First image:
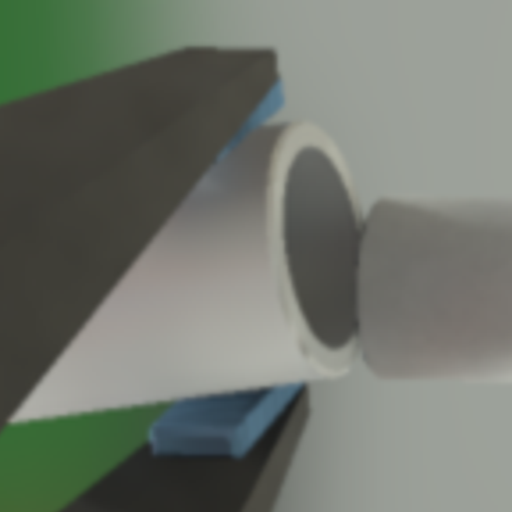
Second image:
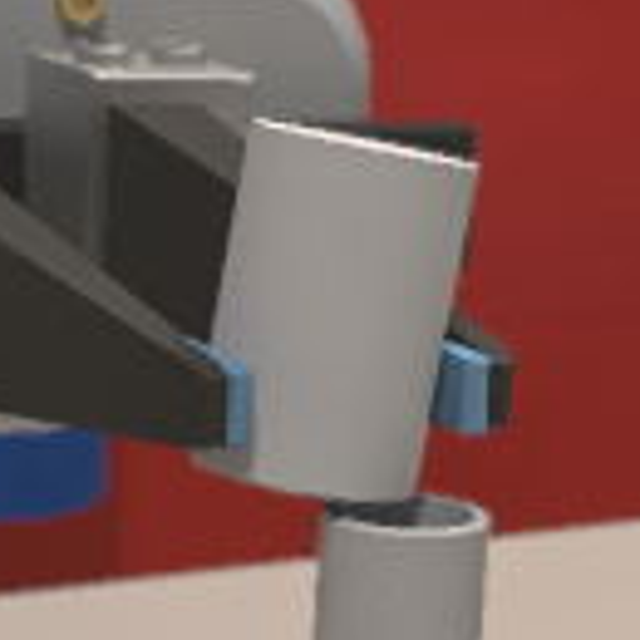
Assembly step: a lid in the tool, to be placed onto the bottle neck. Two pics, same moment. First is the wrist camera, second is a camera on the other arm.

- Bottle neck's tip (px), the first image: (382, 287)
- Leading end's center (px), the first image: (324, 247)
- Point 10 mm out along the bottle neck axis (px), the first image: (239, 286)
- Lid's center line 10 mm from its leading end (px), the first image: (178, 268)
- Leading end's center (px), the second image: (301, 476)
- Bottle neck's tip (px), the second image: (405, 511)
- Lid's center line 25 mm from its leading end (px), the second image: (364, 145)
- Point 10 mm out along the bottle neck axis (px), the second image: (414, 379)
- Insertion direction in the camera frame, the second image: [-0.07, 0.96, 0.25]
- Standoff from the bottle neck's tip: 1 mm
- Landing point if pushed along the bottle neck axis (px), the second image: (300, 494)
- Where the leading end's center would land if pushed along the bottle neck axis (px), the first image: (345, 247)

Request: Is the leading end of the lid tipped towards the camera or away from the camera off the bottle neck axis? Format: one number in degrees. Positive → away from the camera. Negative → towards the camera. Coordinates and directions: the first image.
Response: -3

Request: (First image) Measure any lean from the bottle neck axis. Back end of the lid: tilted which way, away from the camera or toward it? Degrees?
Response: Away from the camera, 3°

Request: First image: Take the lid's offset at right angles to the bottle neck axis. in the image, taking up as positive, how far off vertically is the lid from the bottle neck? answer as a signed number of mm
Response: +3 mm

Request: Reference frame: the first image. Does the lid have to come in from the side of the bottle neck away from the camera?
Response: No

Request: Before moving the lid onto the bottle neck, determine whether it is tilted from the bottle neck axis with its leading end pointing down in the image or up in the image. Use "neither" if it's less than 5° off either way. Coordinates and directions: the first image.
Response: Up

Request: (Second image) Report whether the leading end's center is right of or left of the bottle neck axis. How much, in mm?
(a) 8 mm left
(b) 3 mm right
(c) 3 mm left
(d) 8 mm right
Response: a

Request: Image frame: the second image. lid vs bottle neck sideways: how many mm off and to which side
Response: 8 mm, left

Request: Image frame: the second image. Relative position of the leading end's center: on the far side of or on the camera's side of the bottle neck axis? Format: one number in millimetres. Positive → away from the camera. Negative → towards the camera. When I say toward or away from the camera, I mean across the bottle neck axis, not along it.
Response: 3
